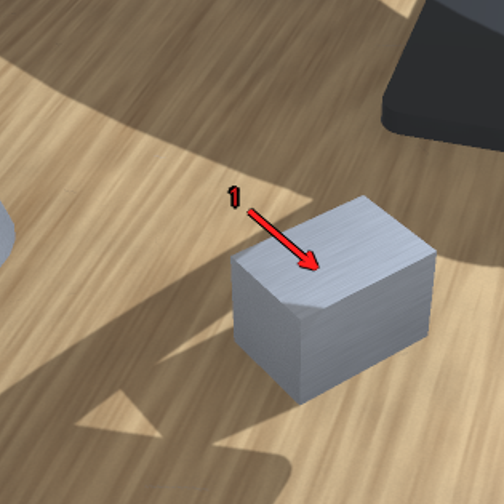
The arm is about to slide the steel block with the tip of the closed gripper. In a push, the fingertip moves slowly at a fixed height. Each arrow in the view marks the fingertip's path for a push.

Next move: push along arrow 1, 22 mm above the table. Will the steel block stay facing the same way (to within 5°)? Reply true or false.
true
